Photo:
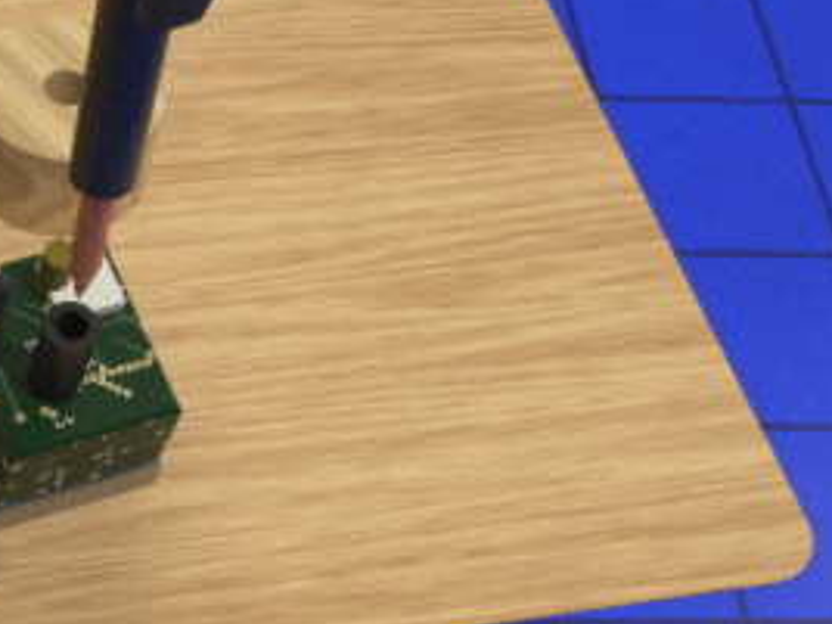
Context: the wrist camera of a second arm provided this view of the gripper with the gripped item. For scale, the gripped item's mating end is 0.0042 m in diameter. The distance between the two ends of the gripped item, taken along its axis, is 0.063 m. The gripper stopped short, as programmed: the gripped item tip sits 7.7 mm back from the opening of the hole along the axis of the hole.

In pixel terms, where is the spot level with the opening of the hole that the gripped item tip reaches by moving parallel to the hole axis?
[67, 330]

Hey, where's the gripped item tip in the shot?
[78, 297]

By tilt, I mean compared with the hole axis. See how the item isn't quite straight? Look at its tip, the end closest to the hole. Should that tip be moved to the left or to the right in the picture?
Left

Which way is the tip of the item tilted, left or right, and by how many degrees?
Right, 5 degrees

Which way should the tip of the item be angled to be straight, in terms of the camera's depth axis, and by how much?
Away from the camera, 6°

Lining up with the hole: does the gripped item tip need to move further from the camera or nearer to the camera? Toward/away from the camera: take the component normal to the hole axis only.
Further

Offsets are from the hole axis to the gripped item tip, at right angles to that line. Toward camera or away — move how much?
0.9 mm away from the camera.

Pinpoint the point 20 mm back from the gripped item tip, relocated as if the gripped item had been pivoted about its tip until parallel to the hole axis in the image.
[111, 198]

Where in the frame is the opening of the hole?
[72, 325]

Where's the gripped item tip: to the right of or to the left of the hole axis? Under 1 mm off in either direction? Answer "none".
none
